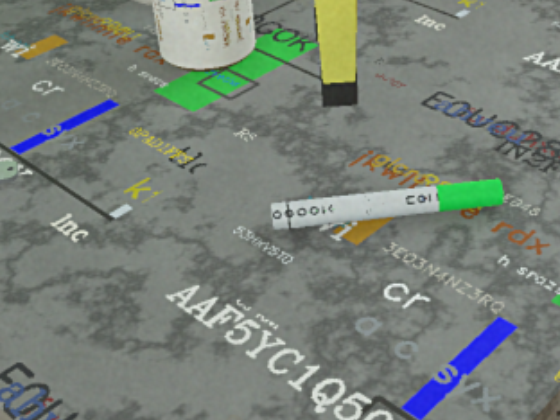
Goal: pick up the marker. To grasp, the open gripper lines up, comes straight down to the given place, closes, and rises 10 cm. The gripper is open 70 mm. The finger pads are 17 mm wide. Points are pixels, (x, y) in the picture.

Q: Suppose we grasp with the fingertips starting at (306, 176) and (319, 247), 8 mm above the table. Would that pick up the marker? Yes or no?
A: Yes
